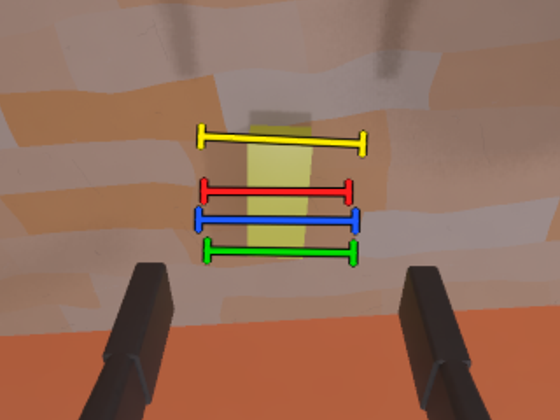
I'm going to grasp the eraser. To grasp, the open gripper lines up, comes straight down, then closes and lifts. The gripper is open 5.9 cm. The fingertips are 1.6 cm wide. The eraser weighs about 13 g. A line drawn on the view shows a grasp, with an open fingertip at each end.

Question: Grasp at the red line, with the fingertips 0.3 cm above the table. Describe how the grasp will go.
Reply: It's held firmly, and lifts cleanly.
